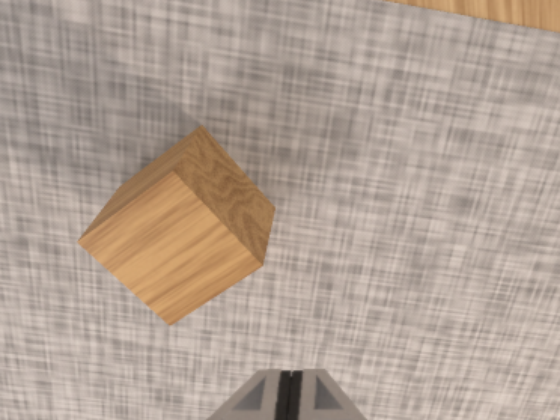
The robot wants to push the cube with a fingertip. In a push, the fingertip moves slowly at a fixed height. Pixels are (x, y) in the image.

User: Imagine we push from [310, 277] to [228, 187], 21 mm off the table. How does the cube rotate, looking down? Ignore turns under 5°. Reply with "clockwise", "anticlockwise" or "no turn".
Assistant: anticlockwise
